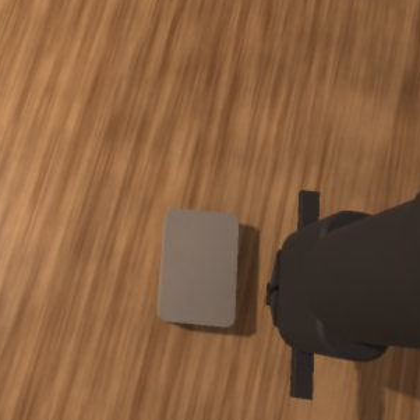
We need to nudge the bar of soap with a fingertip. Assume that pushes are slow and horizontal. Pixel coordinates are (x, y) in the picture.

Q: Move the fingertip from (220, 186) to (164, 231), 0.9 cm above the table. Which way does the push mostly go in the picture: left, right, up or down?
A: left

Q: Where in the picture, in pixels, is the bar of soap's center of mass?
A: (197, 267)

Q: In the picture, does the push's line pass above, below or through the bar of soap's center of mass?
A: Above it

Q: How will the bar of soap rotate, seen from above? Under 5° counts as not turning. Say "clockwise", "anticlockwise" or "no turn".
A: anticlockwise
